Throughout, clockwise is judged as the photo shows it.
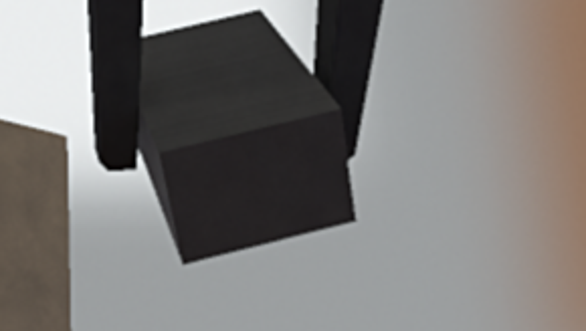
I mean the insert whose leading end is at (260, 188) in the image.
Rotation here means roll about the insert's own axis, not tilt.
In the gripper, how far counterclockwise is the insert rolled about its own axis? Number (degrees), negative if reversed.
13

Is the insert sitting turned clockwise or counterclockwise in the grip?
Counterclockwise
